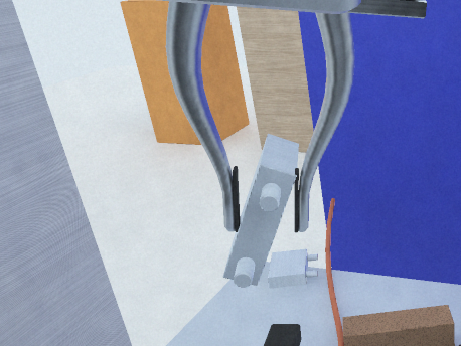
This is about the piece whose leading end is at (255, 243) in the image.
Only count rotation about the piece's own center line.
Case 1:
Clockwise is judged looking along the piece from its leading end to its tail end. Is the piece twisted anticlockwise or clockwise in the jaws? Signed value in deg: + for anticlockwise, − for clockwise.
-17
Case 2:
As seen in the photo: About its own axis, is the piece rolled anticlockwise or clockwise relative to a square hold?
Clockwise
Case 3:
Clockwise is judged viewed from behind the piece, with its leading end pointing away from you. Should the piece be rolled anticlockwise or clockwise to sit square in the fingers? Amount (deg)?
17° clockwise
